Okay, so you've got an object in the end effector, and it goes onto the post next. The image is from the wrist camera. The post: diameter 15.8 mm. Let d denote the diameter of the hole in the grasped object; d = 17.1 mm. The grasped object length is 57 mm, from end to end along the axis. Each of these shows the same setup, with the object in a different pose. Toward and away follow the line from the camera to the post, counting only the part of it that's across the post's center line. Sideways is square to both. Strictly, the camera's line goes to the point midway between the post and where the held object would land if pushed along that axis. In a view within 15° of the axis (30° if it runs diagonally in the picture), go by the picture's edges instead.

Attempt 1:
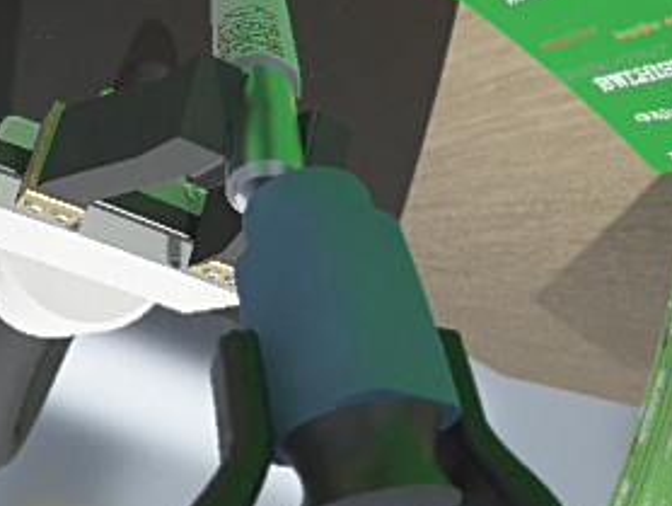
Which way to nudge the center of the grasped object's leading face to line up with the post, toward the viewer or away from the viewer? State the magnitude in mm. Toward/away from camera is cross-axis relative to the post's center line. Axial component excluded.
0.5 mm away
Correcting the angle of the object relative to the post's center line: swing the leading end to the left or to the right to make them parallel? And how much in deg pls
7 degrees right
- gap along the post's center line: 5.2 mm

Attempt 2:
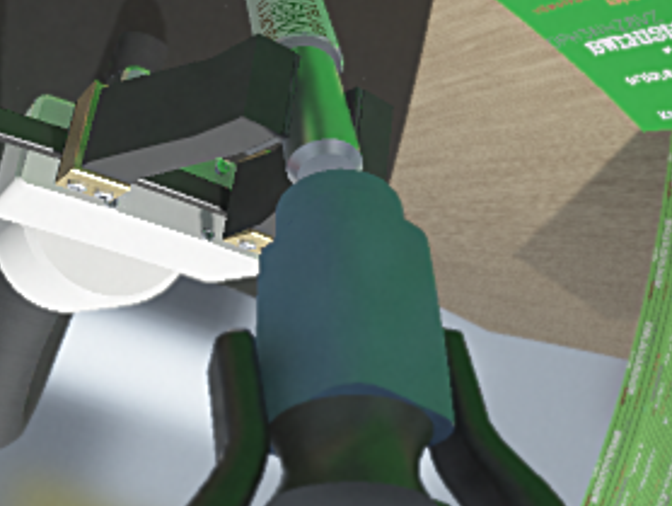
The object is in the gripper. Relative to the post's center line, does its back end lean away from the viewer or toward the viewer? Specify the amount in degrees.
6 degrees toward
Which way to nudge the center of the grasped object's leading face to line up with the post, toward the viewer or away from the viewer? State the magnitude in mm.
2.4 mm away
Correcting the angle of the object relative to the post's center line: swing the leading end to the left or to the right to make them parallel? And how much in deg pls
4 degrees left
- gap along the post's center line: 13.2 mm

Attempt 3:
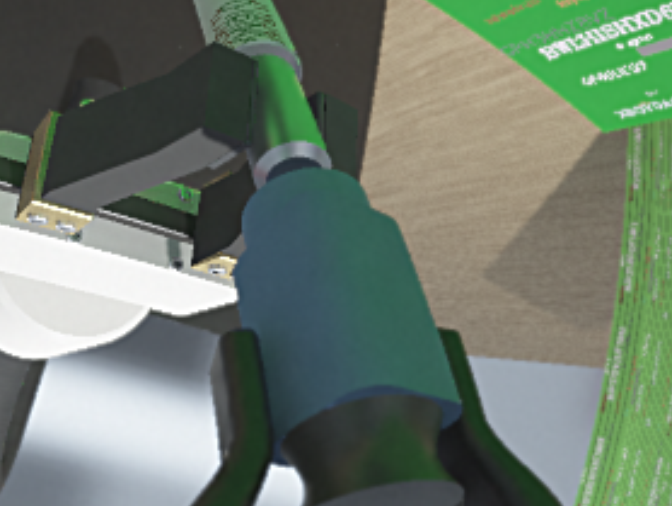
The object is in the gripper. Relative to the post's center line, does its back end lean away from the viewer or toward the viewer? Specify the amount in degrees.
0 degrees
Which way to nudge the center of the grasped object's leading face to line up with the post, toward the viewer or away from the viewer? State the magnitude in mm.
0.4 mm toward
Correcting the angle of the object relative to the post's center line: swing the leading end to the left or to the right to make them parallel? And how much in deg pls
0 degrees
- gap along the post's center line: 9.5 mm

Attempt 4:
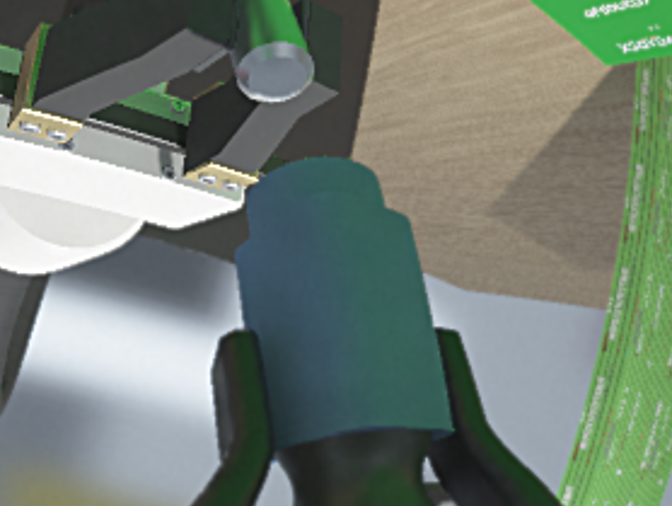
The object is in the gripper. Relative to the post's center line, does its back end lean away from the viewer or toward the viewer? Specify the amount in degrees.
7 degrees away
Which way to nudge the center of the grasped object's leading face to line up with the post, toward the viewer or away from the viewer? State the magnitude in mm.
4.3 mm toward
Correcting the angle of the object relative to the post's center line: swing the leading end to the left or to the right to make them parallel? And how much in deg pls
3 degrees left
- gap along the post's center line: 27.1 mm

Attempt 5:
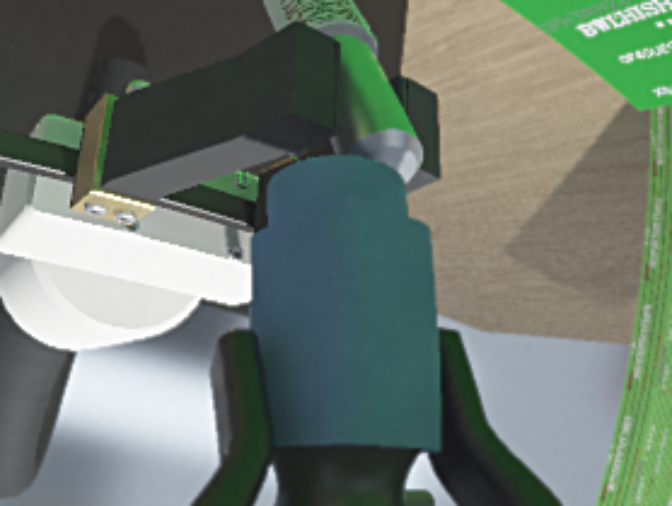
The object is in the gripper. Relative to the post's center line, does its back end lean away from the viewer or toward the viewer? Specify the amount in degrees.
14 degrees away
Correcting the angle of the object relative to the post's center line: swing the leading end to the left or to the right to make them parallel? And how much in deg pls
14 degrees left
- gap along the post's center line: 4.8 mm

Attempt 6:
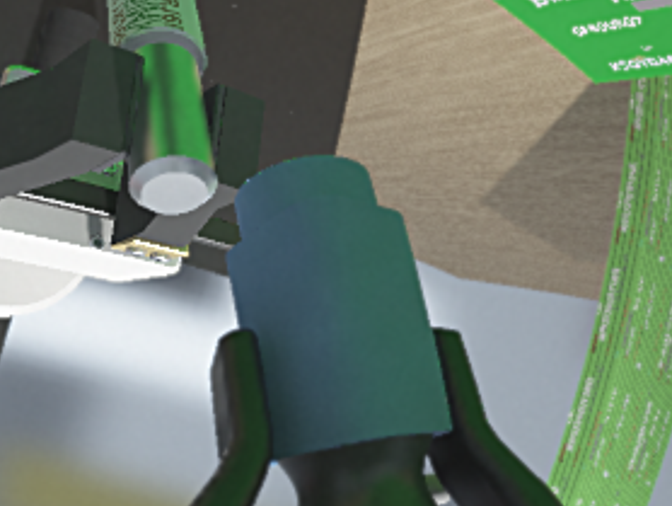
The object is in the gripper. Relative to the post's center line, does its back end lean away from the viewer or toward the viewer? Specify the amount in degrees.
11 degrees away
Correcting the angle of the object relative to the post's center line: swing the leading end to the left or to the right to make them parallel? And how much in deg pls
2 degrees right
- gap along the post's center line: 3.0 mm

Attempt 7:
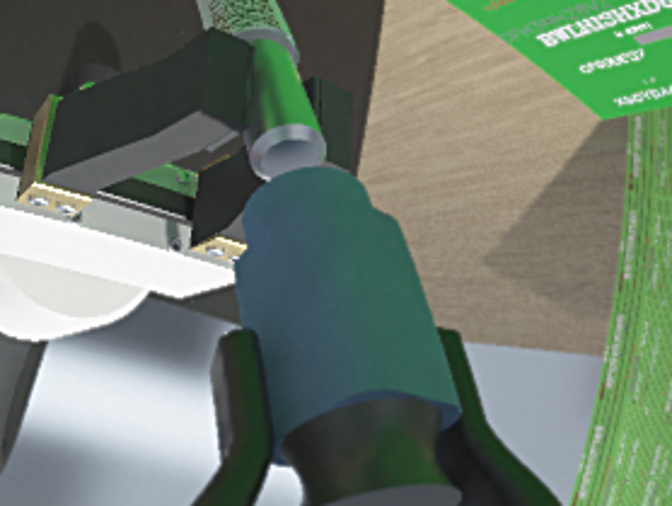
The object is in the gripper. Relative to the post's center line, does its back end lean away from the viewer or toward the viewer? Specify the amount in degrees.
0 degrees
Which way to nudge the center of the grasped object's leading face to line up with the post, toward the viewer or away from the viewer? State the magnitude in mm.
0.0 mm
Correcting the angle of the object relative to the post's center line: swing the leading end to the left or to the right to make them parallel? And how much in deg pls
0 degrees
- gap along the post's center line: 14.3 mm

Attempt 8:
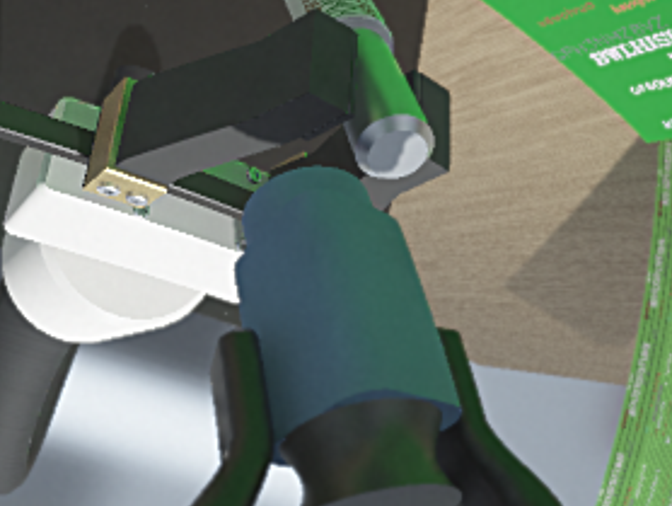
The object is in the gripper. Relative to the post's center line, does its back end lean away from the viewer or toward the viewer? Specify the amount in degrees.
2 degrees away
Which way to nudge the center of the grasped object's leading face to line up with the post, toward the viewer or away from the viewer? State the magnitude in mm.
1.1 mm toward
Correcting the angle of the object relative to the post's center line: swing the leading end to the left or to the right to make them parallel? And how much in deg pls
2 degrees right
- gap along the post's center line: 6.7 mm
